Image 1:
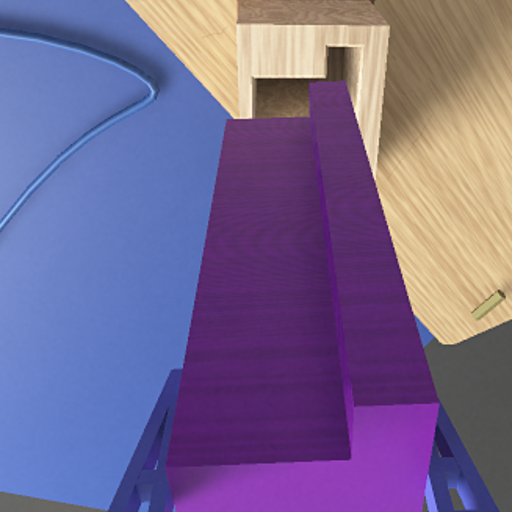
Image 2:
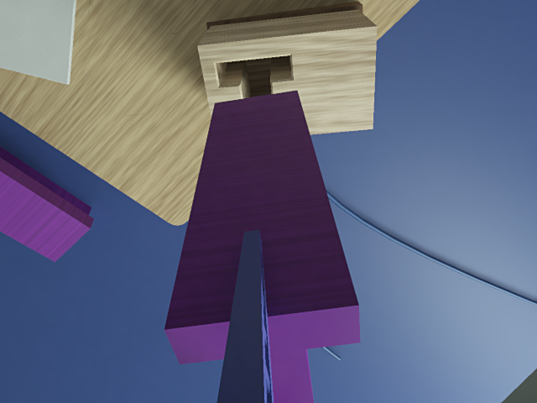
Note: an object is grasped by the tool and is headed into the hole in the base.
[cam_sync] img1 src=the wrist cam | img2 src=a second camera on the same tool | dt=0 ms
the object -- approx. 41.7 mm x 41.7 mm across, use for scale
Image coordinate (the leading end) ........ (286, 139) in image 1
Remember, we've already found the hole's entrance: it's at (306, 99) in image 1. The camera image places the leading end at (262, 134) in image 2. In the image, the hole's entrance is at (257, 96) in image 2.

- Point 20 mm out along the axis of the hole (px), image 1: (308, 116)
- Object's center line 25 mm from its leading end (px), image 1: (287, 171)
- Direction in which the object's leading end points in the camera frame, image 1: [-0.03, -0.55, 0.83]
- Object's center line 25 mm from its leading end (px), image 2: (263, 156)
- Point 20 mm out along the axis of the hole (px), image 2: (255, 108)
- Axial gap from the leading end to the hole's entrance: 36 mm
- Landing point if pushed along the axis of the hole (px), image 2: (263, 110)
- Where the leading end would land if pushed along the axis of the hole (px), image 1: (284, 106)

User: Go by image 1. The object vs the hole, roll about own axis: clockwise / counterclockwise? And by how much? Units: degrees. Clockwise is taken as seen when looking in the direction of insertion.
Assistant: Counterclockwise, 2.4 deg

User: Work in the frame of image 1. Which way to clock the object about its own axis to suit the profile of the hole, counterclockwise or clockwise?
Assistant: Clockwise

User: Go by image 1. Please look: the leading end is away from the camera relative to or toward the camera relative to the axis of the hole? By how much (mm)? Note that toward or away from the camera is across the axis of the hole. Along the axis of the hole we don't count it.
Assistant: Away, 2 mm

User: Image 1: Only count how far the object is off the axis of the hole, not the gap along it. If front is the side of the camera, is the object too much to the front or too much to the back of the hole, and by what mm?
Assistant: Too much to the back, 2 mm.

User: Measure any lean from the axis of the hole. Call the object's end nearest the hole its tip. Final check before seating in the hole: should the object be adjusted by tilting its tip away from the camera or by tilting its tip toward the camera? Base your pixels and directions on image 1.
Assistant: It should be adjusted by tilting its tip 2.5° away from the camera.

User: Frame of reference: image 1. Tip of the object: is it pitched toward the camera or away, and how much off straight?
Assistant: Toward, 2.5°
